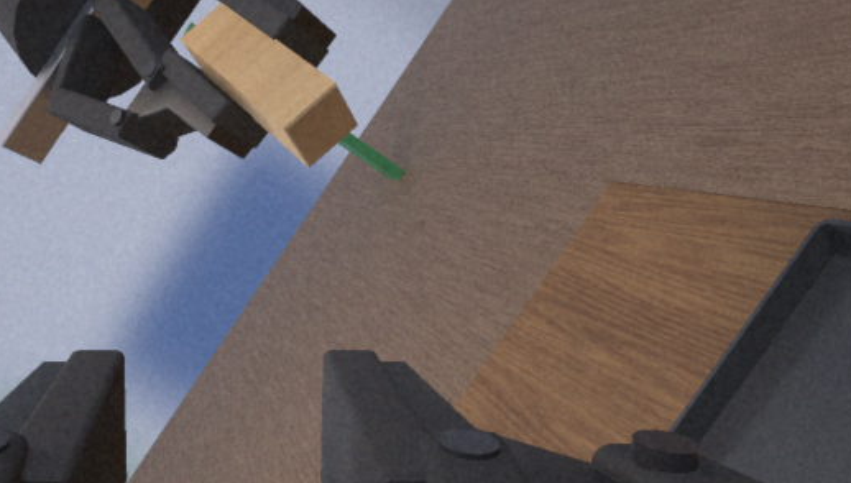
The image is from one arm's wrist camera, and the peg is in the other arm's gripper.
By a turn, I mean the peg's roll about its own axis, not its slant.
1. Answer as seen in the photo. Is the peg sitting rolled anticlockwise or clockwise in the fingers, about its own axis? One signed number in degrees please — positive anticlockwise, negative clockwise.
-16.3

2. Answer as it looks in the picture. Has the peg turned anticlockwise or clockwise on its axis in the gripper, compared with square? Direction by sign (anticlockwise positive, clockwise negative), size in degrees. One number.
-16.3

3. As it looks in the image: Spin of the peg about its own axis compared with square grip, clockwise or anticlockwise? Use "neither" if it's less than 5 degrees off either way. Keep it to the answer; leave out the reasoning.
clockwise
